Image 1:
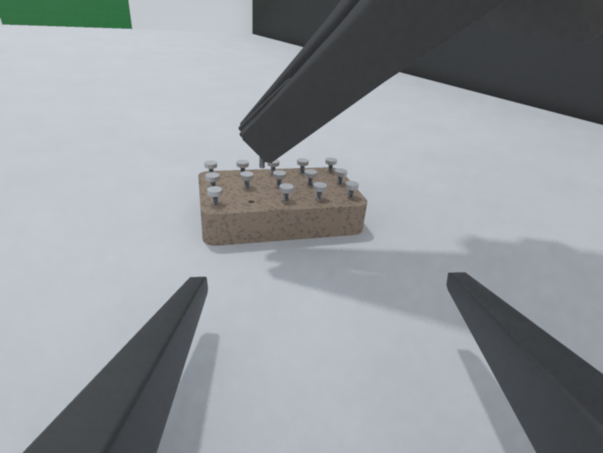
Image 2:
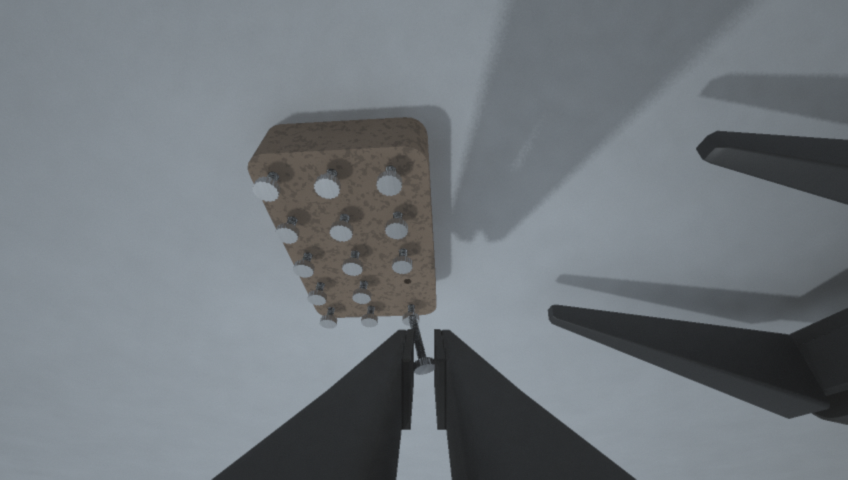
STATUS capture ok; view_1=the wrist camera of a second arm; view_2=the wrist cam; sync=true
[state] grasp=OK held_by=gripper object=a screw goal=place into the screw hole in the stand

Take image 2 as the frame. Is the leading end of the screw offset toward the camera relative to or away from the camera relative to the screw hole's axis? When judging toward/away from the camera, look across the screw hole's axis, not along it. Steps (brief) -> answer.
Image 2: leading end at (411, 316), screw hole at (407, 281)
Image 1: leading end at (261, 166), screw hole at (251, 201)
Let g be the gap along the axis, d the offset away from image 2's camera, and s the offset to the right in image 2
s ≈ 2.1 mm
In image 2 it looks 12.4 mm out along the axis: 0.79 g + 0.61 d - 0.01 s = 12.4
In image 1 it looks 5.0 mm across the axis (right is positive): -1.0 d + 0.03 s = 5.0
Solving: g = 19.5 mm, d = -4.9 mm
=> toward
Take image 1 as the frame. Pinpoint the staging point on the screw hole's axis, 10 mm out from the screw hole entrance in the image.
(251, 183)
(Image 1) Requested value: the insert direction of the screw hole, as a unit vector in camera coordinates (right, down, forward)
[-0.07, 0.86, 0.50]
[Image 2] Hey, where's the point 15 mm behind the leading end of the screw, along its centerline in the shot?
(421, 355)
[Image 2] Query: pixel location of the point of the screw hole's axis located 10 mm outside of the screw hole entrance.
(406, 302)
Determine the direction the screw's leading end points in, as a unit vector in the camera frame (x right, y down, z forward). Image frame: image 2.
[-0.23, -0.70, 0.68]
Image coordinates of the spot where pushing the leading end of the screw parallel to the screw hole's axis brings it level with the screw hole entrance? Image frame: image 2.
(413, 273)
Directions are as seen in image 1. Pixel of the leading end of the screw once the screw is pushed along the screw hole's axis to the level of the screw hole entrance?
(261, 203)
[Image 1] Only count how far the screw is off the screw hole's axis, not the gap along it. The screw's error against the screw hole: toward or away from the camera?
Toward
